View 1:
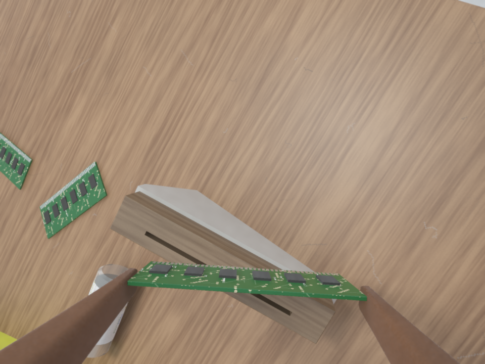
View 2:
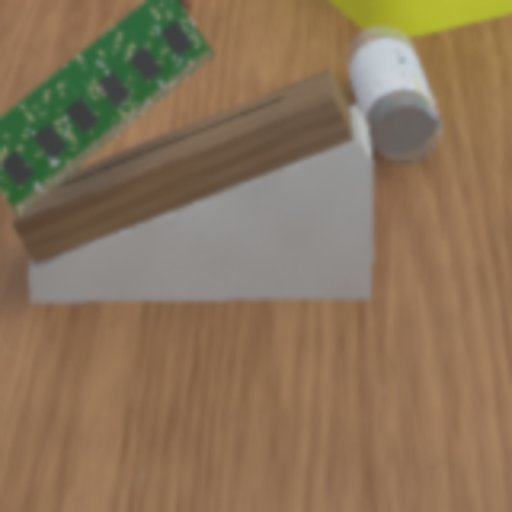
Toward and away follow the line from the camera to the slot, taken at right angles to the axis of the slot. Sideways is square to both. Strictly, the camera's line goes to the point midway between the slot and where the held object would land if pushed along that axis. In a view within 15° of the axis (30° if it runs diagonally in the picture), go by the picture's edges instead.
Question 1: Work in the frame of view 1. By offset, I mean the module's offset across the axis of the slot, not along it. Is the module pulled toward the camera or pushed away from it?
pulled
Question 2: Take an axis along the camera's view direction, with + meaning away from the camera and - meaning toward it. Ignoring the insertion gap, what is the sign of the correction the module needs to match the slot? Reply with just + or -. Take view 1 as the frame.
+
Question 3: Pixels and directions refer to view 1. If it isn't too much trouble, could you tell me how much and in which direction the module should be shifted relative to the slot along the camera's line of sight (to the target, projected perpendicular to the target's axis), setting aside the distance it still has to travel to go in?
16.2 mm away from the camera
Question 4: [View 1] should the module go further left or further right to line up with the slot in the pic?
further left
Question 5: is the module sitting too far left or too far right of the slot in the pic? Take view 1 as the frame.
too far right
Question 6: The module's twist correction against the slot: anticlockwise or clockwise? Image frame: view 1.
The twist correction is clockwise.
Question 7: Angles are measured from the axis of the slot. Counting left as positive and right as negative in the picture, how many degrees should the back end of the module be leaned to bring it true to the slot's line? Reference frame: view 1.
4.7°
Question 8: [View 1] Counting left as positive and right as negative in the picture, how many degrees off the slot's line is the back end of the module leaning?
-4.7°
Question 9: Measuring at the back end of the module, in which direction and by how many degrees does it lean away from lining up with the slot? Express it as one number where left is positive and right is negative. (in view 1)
-4.7°
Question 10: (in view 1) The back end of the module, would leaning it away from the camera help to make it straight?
Yes
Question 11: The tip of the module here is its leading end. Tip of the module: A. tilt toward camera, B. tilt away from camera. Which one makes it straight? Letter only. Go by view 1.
A
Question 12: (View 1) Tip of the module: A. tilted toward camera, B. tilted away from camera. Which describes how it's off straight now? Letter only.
B
